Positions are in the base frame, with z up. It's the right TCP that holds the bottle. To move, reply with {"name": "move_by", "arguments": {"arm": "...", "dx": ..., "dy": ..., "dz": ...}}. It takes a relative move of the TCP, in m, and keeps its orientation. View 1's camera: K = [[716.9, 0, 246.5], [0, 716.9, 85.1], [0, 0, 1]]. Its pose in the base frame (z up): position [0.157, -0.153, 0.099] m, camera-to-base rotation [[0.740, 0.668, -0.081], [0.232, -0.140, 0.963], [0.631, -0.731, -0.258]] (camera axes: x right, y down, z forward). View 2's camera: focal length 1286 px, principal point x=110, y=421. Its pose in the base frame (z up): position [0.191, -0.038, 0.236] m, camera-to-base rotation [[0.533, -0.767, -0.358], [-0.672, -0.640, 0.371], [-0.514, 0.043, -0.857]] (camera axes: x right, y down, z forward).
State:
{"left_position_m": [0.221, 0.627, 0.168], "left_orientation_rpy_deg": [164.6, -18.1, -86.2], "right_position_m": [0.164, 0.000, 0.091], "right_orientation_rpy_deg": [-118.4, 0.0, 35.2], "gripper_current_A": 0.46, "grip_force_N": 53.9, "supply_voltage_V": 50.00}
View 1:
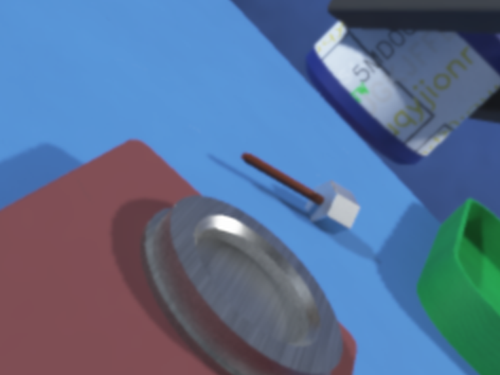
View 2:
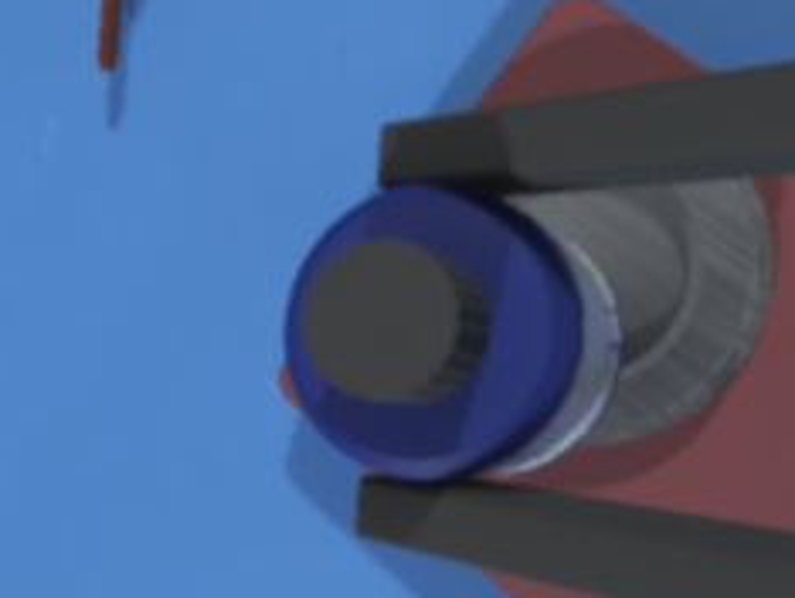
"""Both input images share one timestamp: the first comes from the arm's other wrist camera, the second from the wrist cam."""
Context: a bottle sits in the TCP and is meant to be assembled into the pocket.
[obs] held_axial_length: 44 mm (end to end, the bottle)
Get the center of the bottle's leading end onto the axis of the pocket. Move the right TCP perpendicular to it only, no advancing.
{"name": "move_by", "arguments": {"arm": "right", "dx": 0.010, "dy": 0.008, "dz": 0.000}}
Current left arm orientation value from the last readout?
[164.6, -18.1, -86.2]
